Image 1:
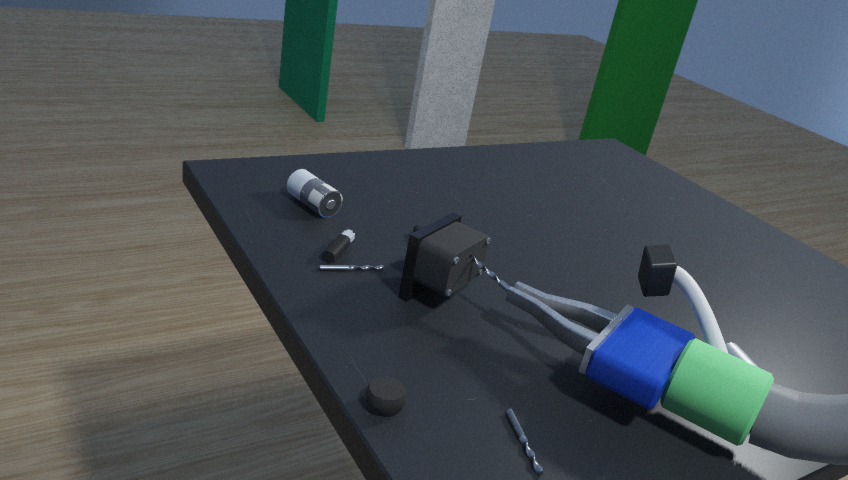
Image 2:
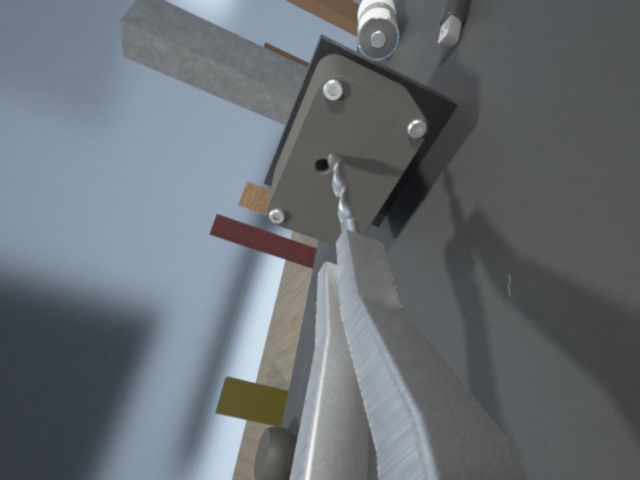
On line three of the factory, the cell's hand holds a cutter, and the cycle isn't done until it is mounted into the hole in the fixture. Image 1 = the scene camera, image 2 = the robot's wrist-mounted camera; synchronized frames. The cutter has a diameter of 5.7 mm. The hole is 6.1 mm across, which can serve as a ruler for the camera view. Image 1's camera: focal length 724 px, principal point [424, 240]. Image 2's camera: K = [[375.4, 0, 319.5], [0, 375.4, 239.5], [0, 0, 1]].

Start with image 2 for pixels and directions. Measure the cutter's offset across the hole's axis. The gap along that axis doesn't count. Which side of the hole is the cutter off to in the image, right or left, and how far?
Right, 5 mm

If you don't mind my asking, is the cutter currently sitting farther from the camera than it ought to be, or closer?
closer

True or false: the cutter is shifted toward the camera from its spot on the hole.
True

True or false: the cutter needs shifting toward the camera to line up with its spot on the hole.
False

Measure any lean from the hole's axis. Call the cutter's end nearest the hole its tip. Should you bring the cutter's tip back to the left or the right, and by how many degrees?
The right, 6°

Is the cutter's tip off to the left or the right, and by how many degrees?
The left, 6°

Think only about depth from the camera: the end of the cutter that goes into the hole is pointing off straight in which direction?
Toward the camera

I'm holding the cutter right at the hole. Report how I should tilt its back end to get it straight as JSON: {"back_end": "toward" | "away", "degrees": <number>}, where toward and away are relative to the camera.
{"back_end": "toward", "degrees": 13}
